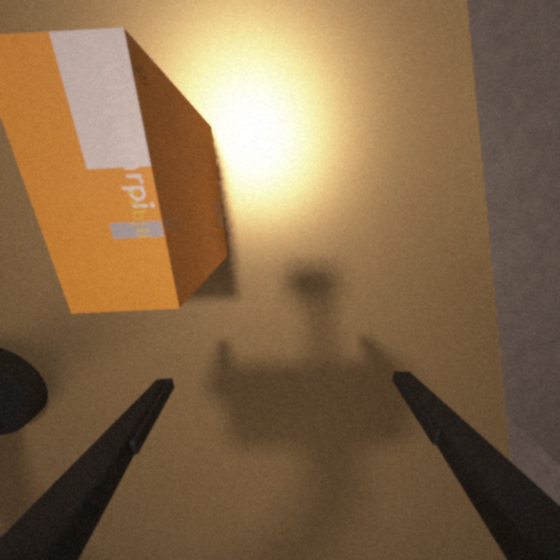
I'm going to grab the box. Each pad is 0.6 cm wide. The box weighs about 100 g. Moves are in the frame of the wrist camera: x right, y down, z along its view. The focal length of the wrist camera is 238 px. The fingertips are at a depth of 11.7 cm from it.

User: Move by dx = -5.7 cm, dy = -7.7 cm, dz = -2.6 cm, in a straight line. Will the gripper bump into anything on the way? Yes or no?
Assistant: Yes

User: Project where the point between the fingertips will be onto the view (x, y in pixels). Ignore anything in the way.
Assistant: [134, 206]

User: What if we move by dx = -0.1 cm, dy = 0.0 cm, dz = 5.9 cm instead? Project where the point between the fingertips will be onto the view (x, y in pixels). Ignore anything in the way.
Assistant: [280, 346]

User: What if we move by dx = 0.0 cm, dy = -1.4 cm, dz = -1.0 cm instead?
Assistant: [283, 357]
